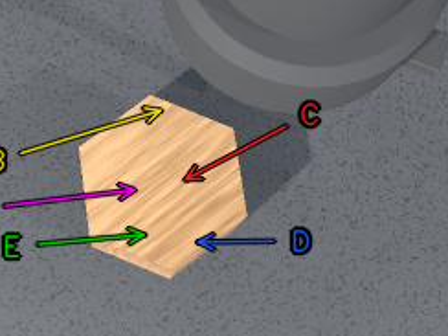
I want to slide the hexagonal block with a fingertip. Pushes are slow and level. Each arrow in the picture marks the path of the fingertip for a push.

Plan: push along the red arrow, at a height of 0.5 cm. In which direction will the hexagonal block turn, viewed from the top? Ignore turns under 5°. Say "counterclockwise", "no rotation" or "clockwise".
no rotation
